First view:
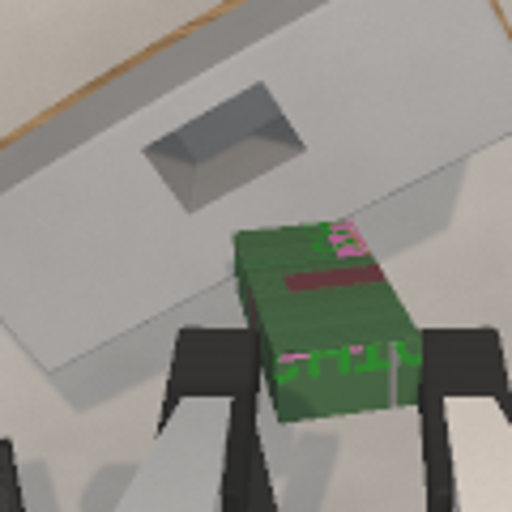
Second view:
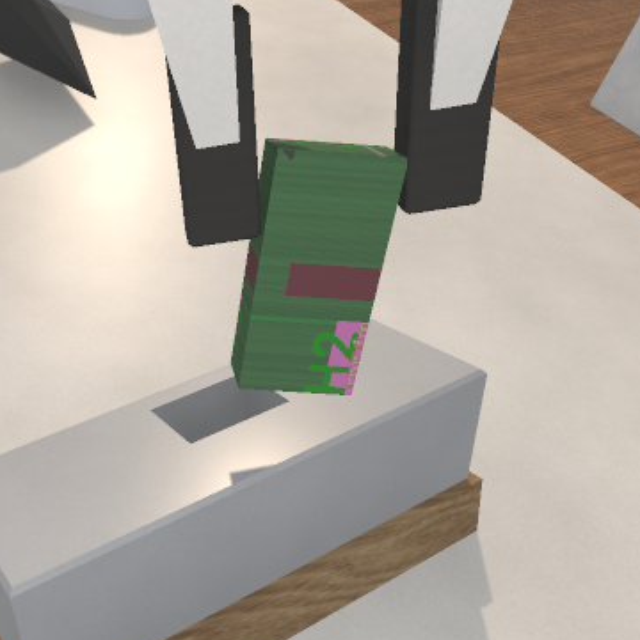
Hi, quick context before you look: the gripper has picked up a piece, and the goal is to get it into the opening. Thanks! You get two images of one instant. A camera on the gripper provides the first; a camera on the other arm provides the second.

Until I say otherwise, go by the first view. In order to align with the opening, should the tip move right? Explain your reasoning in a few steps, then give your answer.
Tip at (293, 254), opening at (223, 149)
Gap along the axis ≈ 12.2 mm
Pushed straight in, it lands at (292, 216)
Its miss has a component of 70.8 px right
Scale that way ≈ 6.22 px/mm
Offset = 70.8 / 6.22 = 11.4 mm
So: No
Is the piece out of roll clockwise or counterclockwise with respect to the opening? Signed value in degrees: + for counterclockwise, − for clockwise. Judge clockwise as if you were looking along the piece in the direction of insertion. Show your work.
Across its tip, its midline runs from (234, 261) to (351, 247)
Matched to the opening, that would run from (243, 286) to (344, 222)
So it's rolled about 29° clockwise
So: -29
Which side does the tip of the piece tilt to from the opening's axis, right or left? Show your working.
Tip at (293, 254)
30 mm back along its center line: (337, 352)
If it were straight, that would be at (297, 373)
The difference has a component of 38.9 px right
At about 7.73 px/mm, that's 38.9 / 7.73 = 5.0 mm
Its rear end leans asin(5.0 / 30) = 10° that way, so its tip points left
So: Left
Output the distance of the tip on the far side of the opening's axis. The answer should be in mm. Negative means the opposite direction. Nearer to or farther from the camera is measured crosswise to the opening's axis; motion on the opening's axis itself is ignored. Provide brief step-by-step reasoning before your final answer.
The first view: tip at (293, 254), opening at (223, 149)
The second view: tip at (288, 379), opening at (219, 405)
Let g be the gap along the axis, d the offset away from the first view's camera, and s the offset to the right in the first view
s ≈ 11.4 mm
In the first view it looks 14.8 mm out along the axis: 0.43 g + 0.9 d - 0.07 s = 14.8
In the second view it looks 4.0 mm out along the axis: 0.84 g - 0.55 d + 0.01 s = 4.0
Solving: g = 12.2 mm, d = 11.5 mm
So: 11.5
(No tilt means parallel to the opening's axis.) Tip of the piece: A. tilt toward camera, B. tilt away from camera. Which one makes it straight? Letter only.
A
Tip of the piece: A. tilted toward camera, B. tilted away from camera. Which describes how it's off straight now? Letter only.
B
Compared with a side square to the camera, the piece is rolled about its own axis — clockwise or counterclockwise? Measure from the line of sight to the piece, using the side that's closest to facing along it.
Clockwise
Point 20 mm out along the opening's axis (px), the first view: (217, 210)
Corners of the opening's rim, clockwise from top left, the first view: (140, 149), (261, 80), (307, 150), (188, 215)
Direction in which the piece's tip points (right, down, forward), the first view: [-0.23, -0.46, 0.86]
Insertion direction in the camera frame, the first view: [-0.05, -0.55, 0.83]
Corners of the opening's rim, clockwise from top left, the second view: (150, 410), (244, 372), (289, 401), (190, 443)
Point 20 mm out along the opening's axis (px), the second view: (215, 311)
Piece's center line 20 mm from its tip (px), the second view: (311, 263)
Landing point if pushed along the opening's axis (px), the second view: (287, 438)
